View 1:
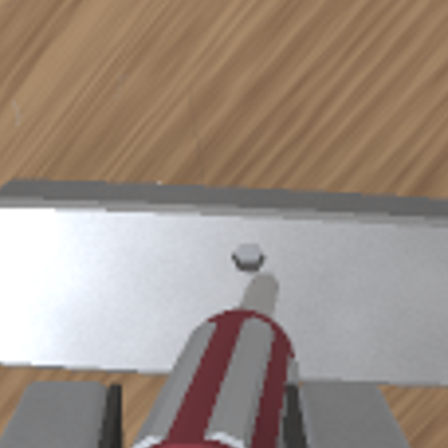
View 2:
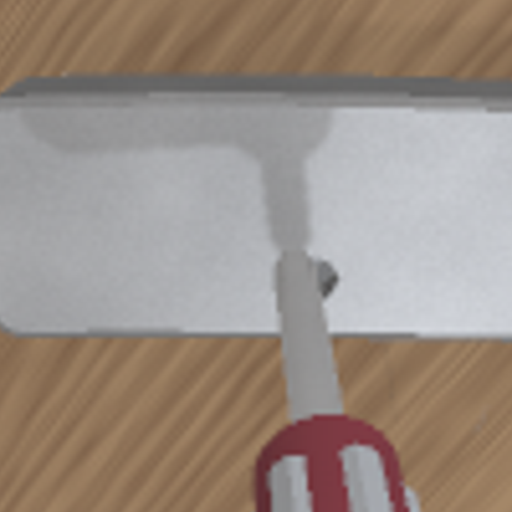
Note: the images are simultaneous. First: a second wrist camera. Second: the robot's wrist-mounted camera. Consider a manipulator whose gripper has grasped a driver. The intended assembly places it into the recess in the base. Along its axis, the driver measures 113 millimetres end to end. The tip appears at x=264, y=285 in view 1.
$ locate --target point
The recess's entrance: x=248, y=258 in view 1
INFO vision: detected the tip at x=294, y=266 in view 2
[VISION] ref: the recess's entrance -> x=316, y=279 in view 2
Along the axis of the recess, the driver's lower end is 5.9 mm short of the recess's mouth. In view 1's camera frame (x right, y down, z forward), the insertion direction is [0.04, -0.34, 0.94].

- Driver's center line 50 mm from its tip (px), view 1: x=243, y=352
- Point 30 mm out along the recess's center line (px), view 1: x=248, y=308
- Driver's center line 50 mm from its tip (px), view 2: x=322, y=451
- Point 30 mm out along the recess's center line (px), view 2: x=316, y=351
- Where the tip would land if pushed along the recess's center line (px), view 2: x=294, y=255
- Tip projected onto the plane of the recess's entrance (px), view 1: x=263, y=276
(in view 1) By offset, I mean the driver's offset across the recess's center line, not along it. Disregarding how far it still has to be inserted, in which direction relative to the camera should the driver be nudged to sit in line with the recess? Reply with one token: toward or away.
toward
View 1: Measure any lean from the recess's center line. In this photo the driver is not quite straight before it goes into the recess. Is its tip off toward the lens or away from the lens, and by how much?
Away from the lens, 7°
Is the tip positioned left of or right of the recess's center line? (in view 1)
Right
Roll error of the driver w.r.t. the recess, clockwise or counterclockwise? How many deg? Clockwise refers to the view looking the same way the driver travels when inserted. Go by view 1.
Unclear from this view: somewhere between 13 degrees clockwise and 17 degrees counterclockwise. A closer look or another angle would help.
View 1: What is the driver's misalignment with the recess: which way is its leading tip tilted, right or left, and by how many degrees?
Right, 4 degrees
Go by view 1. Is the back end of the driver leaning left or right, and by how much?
Left, 4°
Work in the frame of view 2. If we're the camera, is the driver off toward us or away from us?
toward us
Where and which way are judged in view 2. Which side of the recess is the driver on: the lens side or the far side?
the lens side
